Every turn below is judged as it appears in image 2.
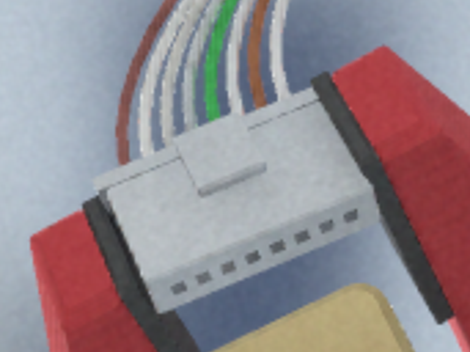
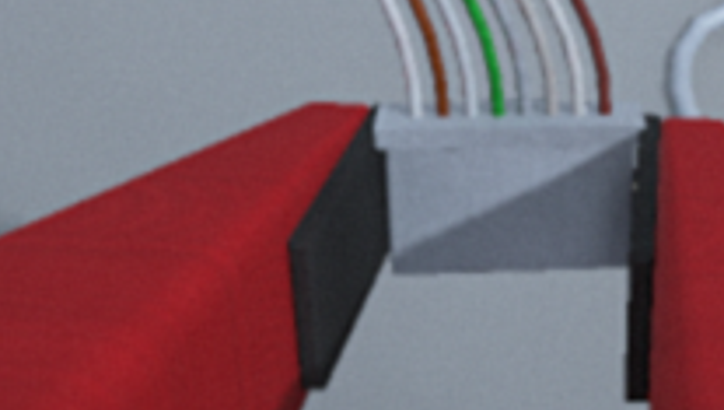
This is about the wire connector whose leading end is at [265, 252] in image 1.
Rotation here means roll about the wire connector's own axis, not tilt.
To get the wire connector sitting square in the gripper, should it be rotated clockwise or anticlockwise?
clockwise

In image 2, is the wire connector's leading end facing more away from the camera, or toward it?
away
